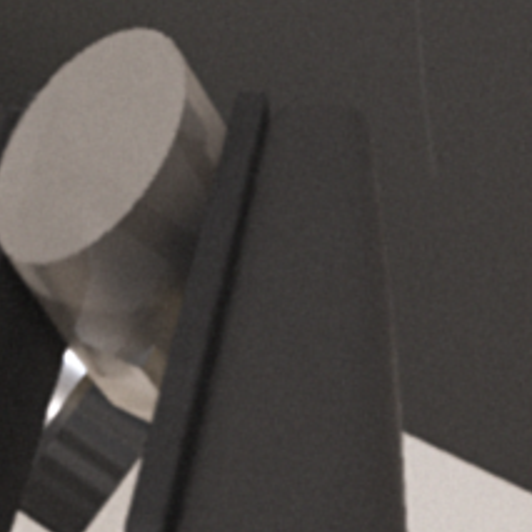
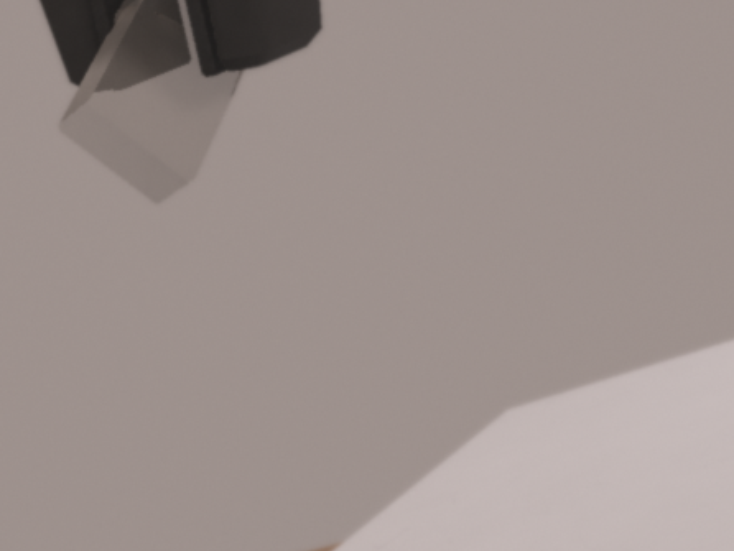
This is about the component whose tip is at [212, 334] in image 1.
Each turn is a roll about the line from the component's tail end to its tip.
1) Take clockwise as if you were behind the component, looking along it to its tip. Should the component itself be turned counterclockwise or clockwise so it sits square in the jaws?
counterclockwise
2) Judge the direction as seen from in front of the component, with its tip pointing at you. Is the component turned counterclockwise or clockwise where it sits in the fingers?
counterclockwise
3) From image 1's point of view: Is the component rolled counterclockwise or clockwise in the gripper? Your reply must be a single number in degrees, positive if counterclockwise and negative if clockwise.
-25
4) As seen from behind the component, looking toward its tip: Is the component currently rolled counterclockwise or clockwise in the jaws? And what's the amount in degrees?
clockwise, 25°
